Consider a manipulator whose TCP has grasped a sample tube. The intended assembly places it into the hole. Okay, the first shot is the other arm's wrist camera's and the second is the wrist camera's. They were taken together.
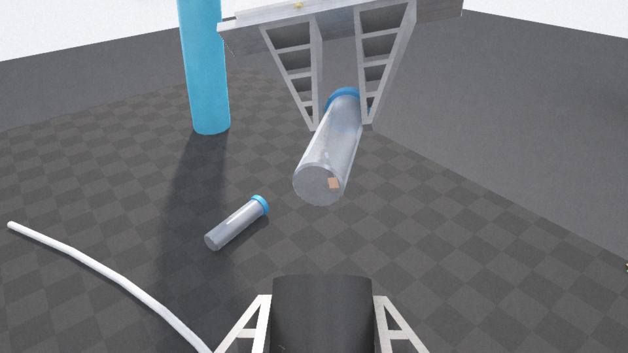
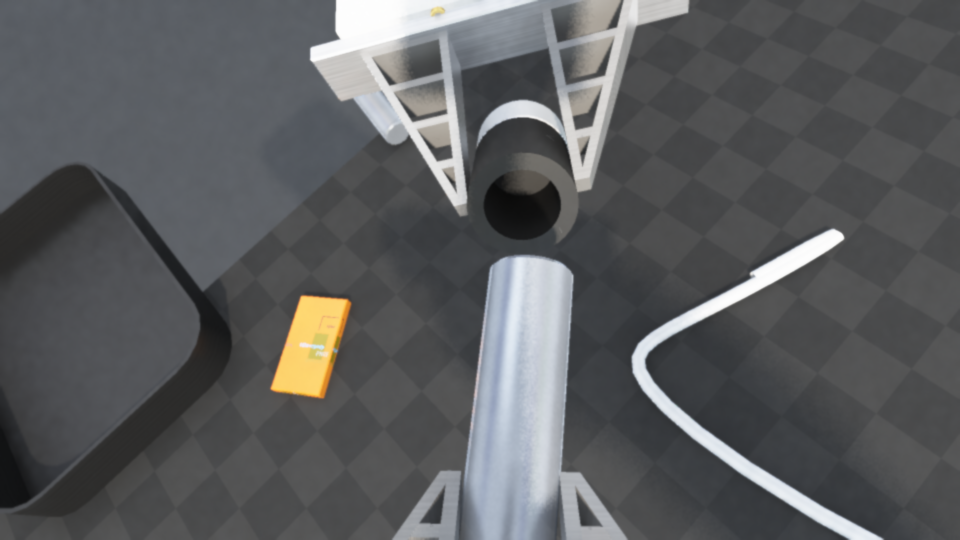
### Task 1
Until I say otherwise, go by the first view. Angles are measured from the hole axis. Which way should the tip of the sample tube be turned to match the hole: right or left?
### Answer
Right
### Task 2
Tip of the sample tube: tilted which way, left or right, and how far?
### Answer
12.8° to the left
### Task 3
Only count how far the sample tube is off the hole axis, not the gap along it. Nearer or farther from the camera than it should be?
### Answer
farther
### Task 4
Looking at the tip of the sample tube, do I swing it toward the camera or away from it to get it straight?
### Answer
Away
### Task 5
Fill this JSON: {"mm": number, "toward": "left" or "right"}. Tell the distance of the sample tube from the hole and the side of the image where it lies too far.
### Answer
{"mm": 1.7, "toward": "left"}
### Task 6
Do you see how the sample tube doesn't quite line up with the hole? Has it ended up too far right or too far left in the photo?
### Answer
It's ended up too far left.
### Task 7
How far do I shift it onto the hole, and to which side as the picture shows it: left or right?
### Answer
1.7 mm to the right
